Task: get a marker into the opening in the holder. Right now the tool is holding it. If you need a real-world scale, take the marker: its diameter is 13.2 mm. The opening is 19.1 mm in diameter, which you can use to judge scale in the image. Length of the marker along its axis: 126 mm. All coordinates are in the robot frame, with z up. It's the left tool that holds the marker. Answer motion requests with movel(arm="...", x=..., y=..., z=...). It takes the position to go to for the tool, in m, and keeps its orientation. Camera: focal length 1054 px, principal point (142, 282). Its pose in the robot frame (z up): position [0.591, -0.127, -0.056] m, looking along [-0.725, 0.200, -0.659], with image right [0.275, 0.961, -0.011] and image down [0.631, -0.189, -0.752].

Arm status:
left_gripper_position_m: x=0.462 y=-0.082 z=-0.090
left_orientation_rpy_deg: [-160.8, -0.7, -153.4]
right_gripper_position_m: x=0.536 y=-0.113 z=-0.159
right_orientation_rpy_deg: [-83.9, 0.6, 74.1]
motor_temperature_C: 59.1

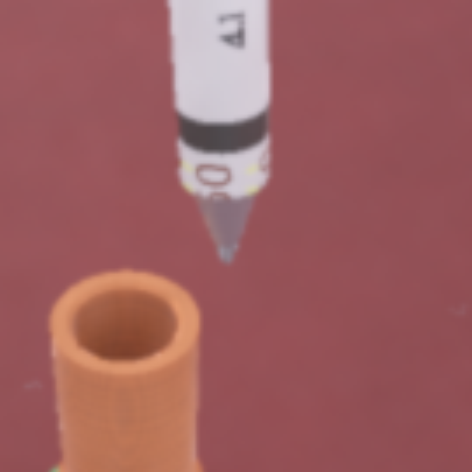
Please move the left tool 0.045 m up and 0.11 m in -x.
movel(arm="left", x=0.352, y=-0.082, z=-0.045)

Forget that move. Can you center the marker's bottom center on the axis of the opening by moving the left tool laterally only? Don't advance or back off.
movel(arm="left", x=0.450, y=-0.096, z=-0.090)
